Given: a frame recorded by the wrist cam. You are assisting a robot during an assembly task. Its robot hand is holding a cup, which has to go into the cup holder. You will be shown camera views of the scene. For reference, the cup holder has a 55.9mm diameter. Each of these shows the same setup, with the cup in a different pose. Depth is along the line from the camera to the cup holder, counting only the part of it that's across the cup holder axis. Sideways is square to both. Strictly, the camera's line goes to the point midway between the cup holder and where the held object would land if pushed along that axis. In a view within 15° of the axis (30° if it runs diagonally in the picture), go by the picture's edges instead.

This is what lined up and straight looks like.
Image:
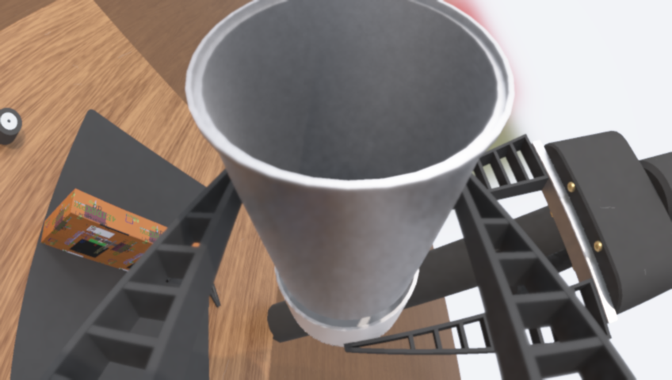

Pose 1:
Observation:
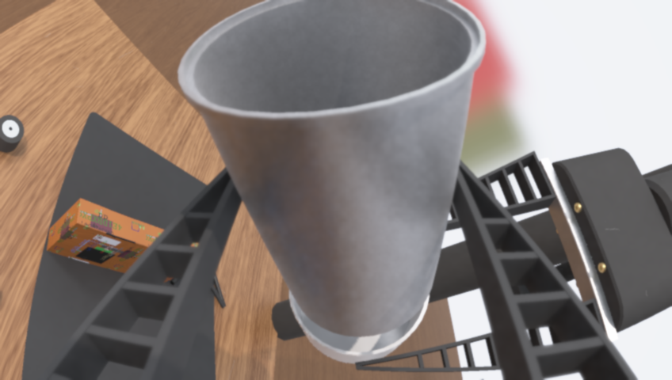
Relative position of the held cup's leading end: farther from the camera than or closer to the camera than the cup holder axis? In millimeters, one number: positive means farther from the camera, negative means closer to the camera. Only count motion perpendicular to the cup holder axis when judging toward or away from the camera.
1.0
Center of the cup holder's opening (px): (359, 284)
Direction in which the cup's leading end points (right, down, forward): [0.12, 0.68, 0.73]

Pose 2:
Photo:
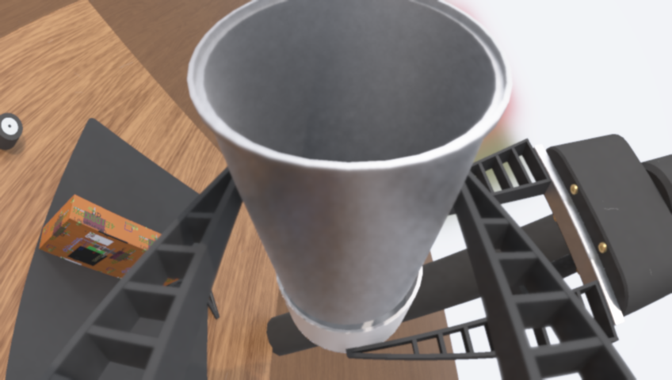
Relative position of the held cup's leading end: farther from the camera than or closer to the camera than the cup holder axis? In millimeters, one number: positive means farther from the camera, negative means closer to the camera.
-0.5
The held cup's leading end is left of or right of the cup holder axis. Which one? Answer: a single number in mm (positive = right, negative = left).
-0.9
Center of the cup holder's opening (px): (349, 261)
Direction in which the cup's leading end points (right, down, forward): [0.02, 0.58, 0.81]

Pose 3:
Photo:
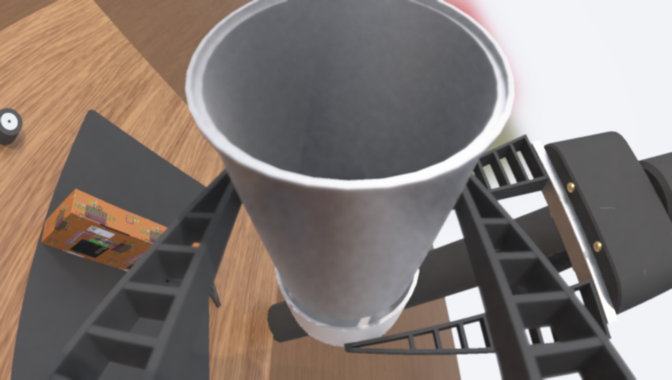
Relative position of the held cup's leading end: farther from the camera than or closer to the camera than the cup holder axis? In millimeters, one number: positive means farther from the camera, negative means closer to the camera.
-0.1
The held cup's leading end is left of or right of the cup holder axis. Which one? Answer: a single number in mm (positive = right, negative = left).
-0.1
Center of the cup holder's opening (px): (347, 259)
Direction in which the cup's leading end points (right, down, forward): [0.02, 0.55, 0.84]

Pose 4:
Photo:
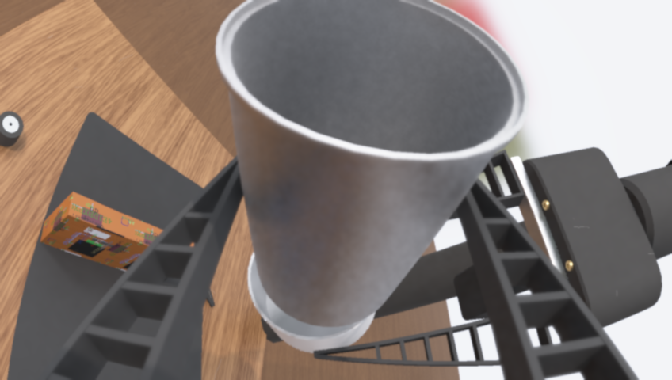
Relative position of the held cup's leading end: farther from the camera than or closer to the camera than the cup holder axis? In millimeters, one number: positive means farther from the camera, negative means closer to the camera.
-2.3
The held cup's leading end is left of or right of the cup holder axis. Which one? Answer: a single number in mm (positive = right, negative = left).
5.8
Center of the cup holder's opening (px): (315, 272)
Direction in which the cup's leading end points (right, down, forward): [-0.13, 0.60, 0.79]

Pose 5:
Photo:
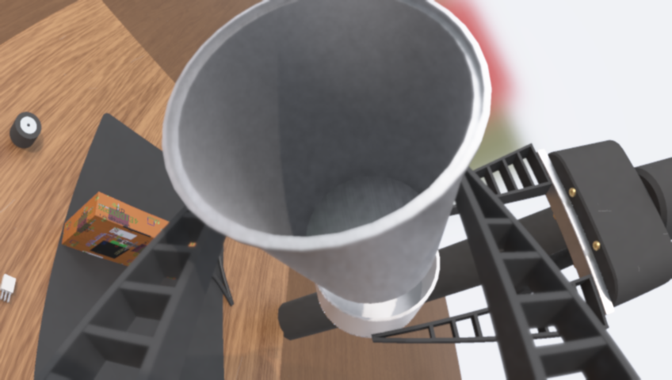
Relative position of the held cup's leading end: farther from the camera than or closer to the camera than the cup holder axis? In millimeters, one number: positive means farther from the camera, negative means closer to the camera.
-1.4
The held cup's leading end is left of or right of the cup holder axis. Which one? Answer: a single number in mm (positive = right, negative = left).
-4.1
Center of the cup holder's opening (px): (376, 257)
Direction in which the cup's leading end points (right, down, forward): [0.19, 0.41, 0.89]

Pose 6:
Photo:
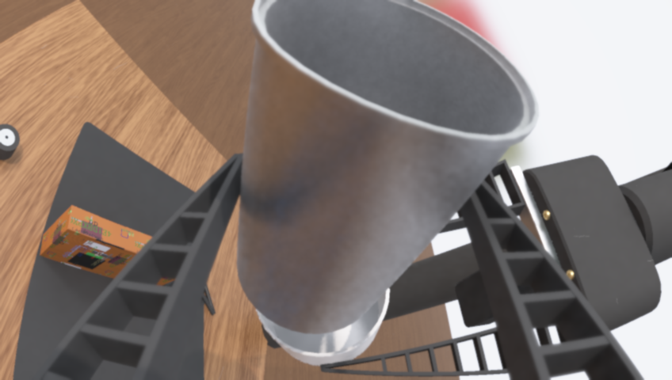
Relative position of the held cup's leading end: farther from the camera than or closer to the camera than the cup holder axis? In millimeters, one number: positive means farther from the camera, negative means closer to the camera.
1.7
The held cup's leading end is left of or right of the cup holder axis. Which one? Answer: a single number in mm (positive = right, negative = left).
-2.5
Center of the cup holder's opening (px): (320, 288)
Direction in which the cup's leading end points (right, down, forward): [-0.26, 0.64, 0.72]

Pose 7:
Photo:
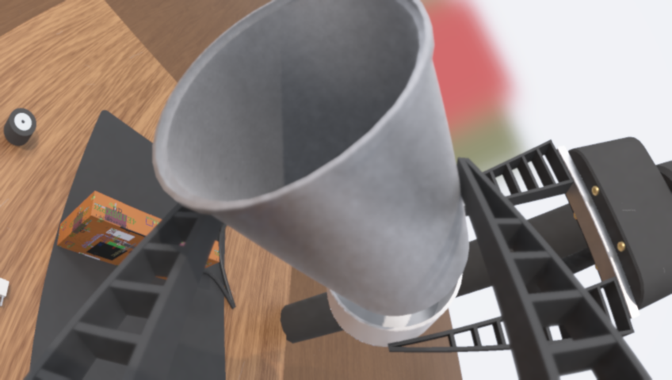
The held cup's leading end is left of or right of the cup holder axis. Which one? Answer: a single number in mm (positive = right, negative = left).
-0.3
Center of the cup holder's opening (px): (394, 261)
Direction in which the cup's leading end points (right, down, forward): [0.39, 0.49, 0.77]
